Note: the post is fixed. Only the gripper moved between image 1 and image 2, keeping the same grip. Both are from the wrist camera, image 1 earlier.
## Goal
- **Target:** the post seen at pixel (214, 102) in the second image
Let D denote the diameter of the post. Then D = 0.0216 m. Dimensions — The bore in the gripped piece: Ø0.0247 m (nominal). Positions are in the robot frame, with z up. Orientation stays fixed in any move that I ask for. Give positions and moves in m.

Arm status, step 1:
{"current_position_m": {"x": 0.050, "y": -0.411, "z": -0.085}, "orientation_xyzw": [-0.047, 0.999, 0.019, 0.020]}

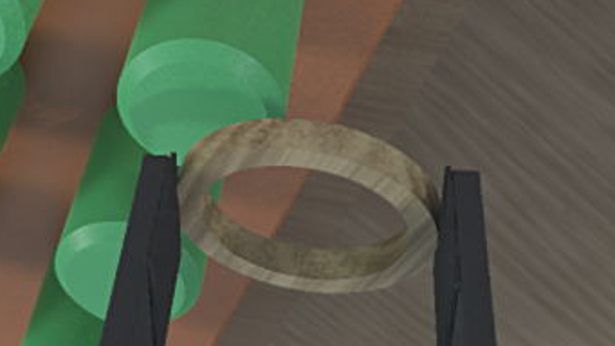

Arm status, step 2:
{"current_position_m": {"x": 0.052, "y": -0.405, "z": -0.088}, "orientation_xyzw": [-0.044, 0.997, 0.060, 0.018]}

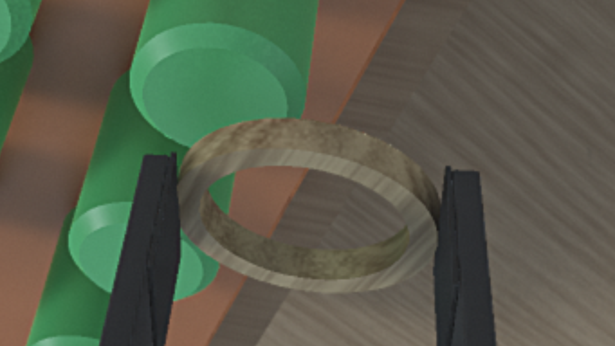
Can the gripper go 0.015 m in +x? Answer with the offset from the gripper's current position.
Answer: {"x": 0.015, "y": 0.000, "z": 0.000}
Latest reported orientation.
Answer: [-0.044, 0.997, 0.060, 0.018]
